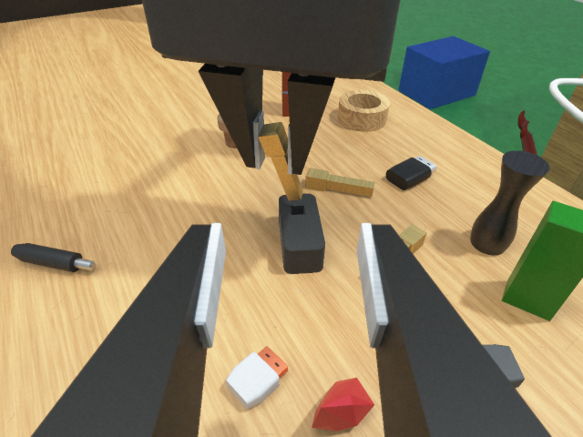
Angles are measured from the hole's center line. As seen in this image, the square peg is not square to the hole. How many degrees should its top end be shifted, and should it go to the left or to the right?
17 degrees, to the right

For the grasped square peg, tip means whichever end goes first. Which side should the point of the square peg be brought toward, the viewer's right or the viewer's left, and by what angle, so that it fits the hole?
The viewer's left, 17°

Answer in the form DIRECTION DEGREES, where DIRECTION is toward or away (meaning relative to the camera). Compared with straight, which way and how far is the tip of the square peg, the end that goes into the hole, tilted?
away 2

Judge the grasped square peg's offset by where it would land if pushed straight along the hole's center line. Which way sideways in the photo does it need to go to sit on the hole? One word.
right

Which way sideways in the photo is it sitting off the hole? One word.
left

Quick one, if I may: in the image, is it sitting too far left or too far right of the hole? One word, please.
left
